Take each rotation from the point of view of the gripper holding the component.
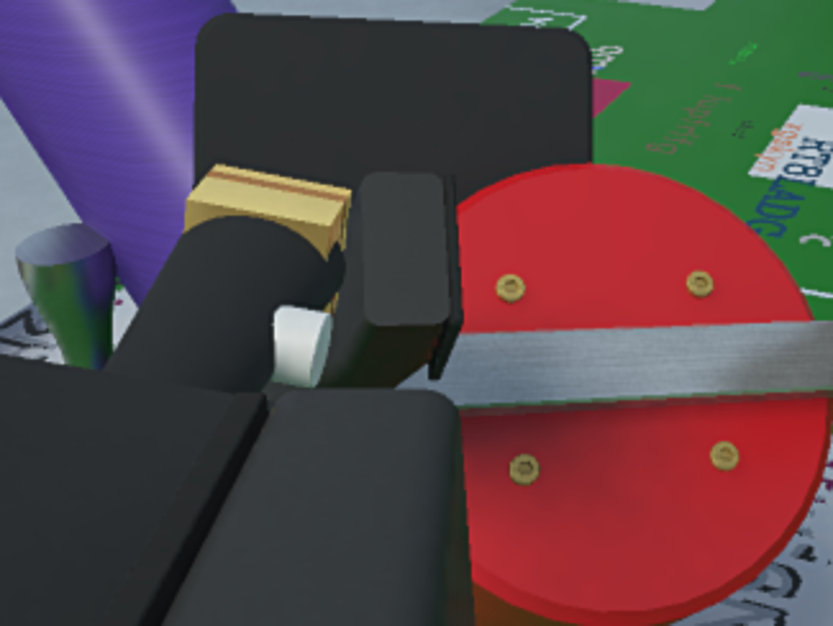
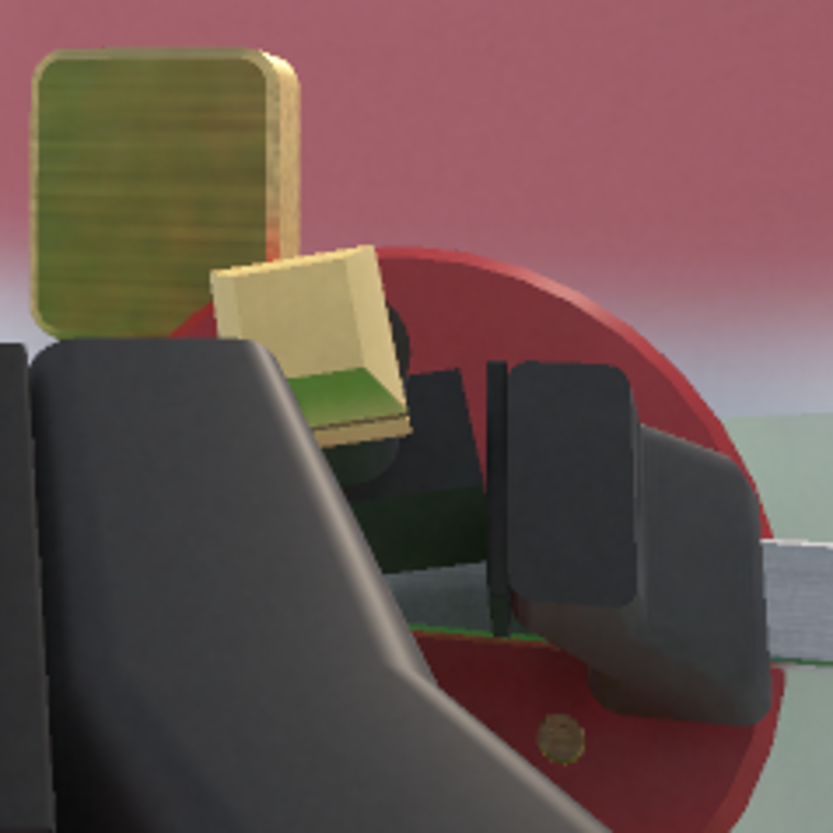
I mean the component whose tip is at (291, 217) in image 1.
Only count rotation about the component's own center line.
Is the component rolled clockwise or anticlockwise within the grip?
clockwise
